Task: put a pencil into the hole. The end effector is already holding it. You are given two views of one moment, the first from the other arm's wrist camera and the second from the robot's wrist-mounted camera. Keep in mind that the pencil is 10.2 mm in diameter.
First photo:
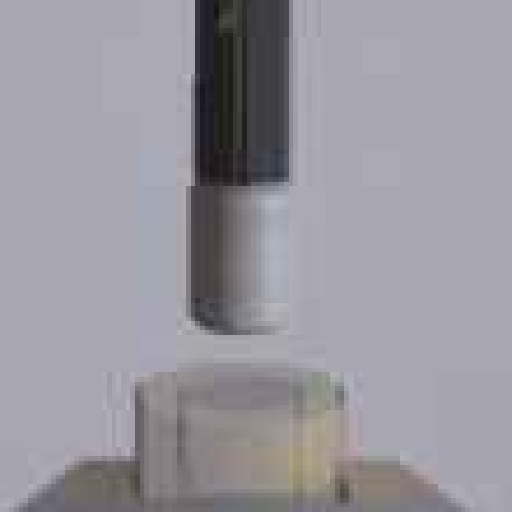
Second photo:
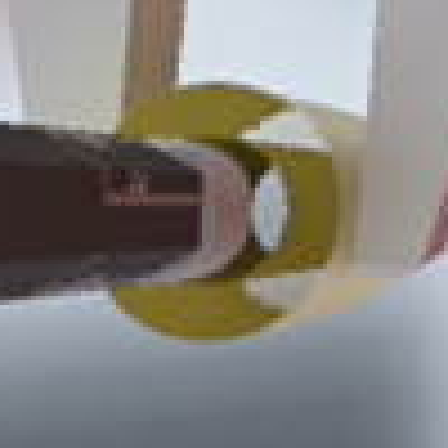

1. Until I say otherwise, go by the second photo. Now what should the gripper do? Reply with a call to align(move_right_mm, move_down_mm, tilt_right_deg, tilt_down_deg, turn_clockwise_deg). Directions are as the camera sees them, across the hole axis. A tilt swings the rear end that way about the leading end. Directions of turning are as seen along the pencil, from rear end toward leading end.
align(0.0, 0.0, 0, 0, 0)
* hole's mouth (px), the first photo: [240, 392]
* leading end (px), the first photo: [240, 324]
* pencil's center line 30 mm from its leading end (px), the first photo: [242, 19]
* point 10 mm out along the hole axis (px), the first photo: [240, 295]
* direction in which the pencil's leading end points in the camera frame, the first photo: [0.00, 1.00, 0.06]
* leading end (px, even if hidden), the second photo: [190, 210]
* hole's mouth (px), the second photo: [211, 210]
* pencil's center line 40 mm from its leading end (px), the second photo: [25, 211]
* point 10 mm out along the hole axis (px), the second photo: [180, 210]
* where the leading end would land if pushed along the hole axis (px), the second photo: [211, 210]
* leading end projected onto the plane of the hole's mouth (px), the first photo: [240, 392]
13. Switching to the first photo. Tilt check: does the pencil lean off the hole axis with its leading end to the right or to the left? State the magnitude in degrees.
0 deg
